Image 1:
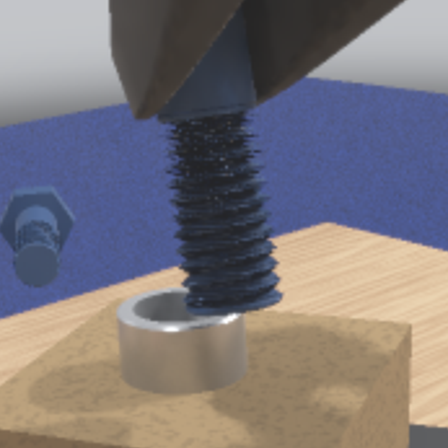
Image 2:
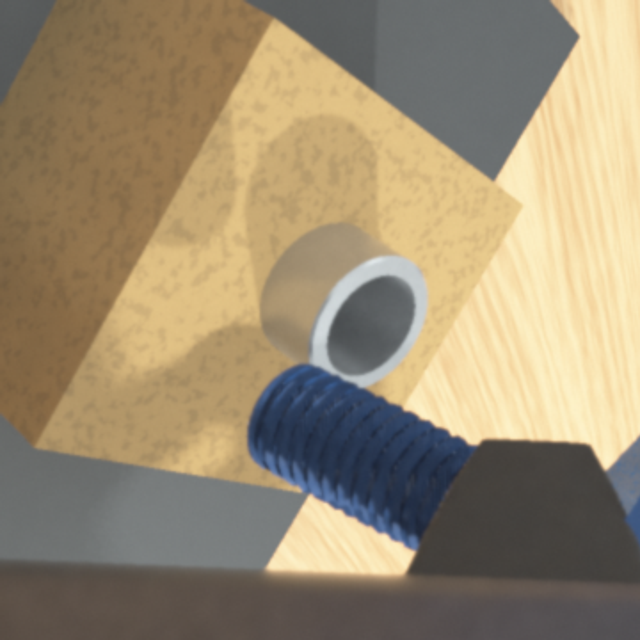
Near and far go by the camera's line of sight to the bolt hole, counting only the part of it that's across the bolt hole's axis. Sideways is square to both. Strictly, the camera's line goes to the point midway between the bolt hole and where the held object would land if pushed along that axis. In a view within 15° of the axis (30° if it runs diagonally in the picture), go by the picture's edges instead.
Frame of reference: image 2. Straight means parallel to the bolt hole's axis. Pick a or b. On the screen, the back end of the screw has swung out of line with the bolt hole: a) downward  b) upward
b
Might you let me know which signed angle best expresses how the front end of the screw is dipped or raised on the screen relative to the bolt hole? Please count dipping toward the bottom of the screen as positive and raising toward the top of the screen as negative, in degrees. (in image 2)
+9.4°
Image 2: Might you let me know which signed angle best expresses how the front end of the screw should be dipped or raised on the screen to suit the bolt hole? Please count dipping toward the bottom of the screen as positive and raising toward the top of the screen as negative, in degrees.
-9.4°
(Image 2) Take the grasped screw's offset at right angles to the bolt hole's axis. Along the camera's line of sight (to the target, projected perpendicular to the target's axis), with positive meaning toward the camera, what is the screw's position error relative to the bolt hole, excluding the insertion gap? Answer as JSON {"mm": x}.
{"mm": 9}
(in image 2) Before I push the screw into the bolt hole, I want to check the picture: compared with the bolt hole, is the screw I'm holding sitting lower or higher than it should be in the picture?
lower
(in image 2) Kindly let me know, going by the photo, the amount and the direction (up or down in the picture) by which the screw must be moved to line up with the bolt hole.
Up, 17 mm
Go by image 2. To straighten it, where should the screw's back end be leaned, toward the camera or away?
It should be leaned toward the camera.
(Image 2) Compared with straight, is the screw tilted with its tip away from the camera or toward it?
It's tilted with its tip toward the camera.
